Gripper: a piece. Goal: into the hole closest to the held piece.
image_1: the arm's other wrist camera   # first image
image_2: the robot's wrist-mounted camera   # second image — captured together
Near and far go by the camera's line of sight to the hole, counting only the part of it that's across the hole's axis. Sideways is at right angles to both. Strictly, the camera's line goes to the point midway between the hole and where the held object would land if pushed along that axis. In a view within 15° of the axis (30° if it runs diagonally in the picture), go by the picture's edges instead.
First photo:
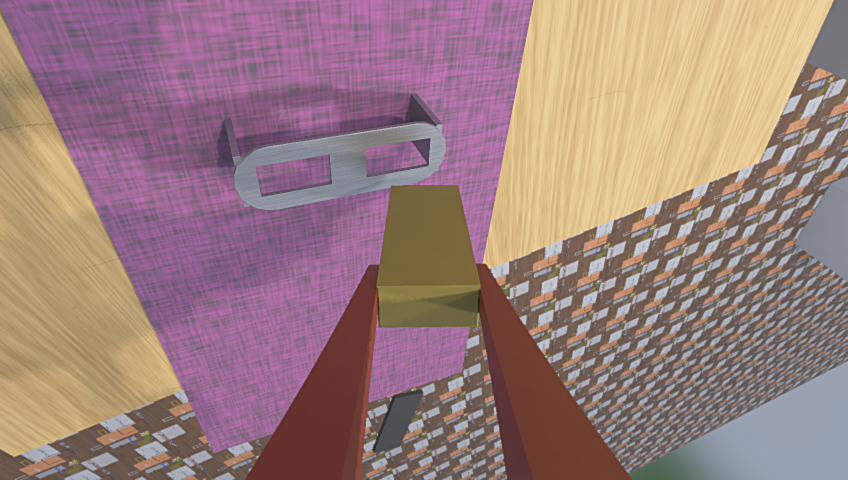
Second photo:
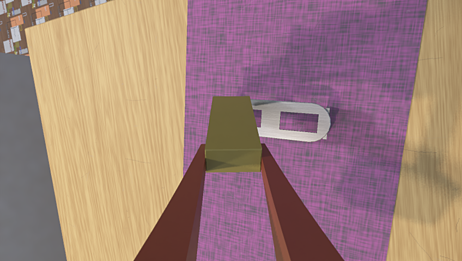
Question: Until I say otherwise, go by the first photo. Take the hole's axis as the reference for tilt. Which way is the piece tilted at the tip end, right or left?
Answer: Right
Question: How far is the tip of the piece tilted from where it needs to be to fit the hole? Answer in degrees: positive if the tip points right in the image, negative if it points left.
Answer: +11°
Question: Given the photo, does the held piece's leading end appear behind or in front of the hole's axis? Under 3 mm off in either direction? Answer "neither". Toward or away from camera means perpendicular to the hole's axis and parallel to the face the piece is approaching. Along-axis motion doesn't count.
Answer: behind
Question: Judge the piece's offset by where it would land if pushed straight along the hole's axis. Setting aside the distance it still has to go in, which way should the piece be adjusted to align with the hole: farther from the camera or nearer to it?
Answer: Nearer
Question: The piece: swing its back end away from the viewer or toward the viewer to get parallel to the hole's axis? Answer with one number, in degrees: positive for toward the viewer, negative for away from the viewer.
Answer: -26
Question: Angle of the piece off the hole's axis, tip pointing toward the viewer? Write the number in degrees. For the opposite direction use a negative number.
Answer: -26
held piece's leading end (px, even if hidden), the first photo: (424, 199)
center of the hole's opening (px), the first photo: (398, 157)
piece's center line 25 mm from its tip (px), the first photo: (425, 221)
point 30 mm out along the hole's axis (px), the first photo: (423, 194)
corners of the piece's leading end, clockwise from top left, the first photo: (392, 186), (456, 185), (456, 213), (393, 213)
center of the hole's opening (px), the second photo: (244, 117)
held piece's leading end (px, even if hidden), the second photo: (231, 104)
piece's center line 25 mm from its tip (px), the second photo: (231, 115)
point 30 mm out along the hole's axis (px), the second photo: (232, 120)
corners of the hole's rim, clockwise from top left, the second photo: (228, 107), (261, 109), (260, 127), (227, 124)
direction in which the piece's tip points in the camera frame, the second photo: [-0.01, -0.43, 0.90]
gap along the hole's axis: 19.1 mm
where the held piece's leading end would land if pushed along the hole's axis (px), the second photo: (238, 103)
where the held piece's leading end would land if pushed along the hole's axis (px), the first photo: (409, 176)
